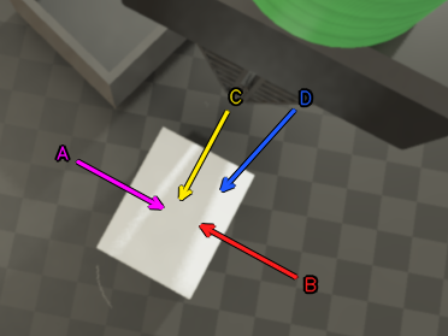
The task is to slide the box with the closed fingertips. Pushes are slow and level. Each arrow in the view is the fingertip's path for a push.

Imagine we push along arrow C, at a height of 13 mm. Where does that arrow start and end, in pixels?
From (227, 112) to (181, 198)

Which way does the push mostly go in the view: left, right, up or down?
down

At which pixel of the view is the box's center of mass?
(174, 212)

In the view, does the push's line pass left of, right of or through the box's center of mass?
Through it

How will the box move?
It slides along with almost no turn.
